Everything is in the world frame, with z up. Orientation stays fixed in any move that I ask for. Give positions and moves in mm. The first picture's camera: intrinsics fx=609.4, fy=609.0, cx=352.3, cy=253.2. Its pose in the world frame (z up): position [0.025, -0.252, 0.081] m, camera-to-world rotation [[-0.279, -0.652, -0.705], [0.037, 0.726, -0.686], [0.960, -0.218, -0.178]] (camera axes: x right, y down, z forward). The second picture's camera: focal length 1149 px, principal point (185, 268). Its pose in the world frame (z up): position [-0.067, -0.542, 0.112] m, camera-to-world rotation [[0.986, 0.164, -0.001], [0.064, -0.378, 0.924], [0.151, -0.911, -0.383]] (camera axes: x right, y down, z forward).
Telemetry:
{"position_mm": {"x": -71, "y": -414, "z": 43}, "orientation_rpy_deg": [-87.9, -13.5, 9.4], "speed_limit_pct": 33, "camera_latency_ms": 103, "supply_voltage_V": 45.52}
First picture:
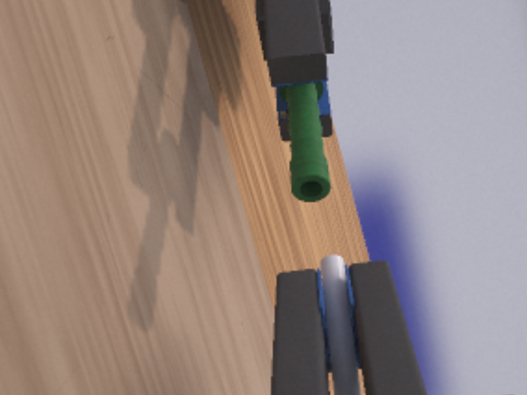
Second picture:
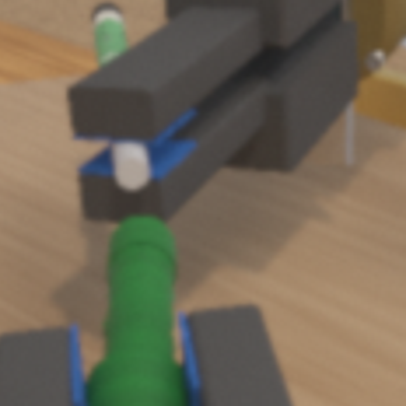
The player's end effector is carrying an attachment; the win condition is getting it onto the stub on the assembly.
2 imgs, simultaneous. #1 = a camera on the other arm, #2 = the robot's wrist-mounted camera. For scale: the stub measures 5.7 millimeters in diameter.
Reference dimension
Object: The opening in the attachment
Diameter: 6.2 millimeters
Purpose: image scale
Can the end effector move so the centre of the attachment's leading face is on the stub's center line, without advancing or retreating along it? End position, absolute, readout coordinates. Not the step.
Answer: {"x": -71, "y": -414, "z": 46}

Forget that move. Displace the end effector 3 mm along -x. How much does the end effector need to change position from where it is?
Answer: {"x": -3, "y": 0, "z": 0}

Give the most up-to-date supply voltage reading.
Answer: 45.52 V
